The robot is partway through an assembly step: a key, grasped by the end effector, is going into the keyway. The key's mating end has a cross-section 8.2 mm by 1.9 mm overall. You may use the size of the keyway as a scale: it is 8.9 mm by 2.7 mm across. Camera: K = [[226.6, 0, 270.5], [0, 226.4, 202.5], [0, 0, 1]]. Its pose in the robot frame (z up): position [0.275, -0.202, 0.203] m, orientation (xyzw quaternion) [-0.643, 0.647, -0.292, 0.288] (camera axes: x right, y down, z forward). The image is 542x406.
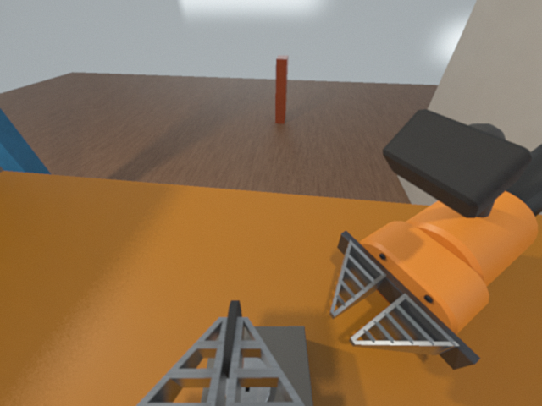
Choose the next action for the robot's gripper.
It's lined up and straight, so slide it straight in.

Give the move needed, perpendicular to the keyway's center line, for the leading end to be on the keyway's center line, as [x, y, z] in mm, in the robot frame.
[0.0, -0.1, 0.0]

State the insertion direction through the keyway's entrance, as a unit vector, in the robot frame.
[0.00, 0.00, -1.00]

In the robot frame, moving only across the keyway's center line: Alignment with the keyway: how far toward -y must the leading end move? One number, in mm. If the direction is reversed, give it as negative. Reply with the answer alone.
0.1

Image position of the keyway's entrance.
[247, 382]

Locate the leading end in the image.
[241, 362]

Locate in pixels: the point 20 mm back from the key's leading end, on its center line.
[237, 349]

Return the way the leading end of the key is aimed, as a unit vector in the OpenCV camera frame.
[0.00, 0.75, 0.67]

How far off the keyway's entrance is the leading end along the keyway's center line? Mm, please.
Unclear from nearly end-on: probably 30 to 49 mm. A look from the side would help.

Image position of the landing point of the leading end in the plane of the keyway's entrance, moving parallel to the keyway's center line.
[247, 382]
